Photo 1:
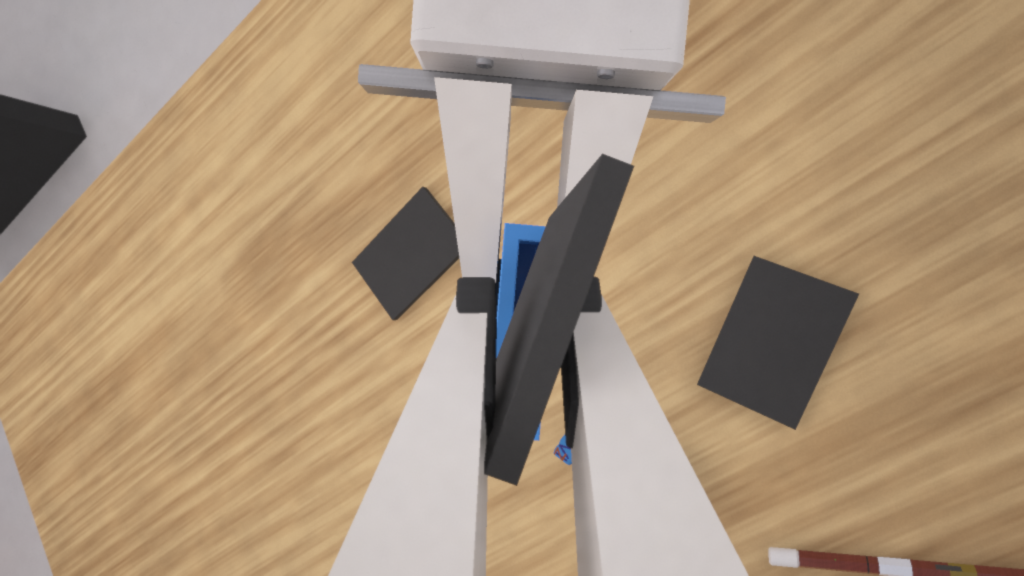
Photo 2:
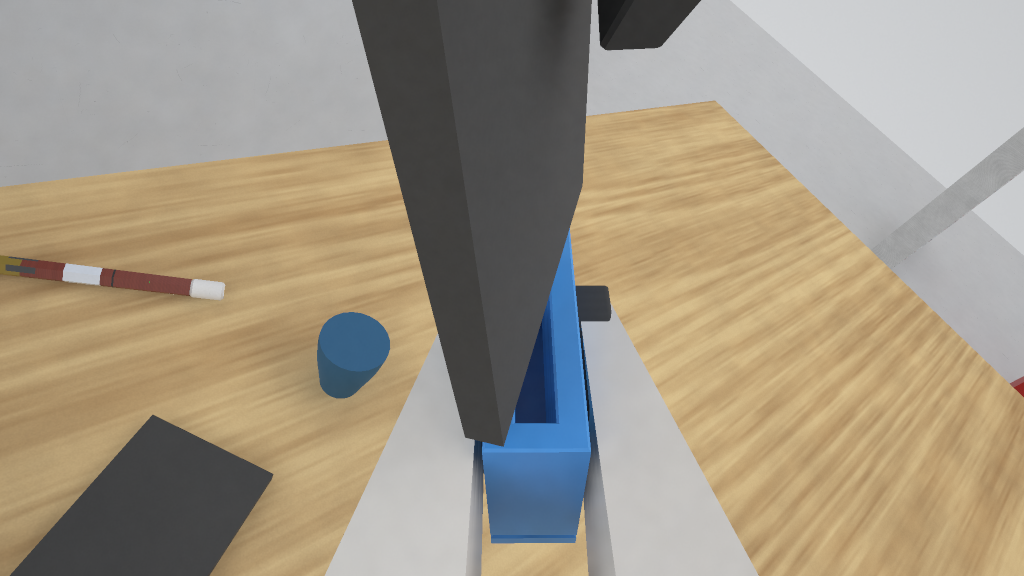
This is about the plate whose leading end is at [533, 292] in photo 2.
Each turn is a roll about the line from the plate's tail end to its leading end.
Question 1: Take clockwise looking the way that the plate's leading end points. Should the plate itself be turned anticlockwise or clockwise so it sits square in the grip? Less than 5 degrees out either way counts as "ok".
Anticlockwise
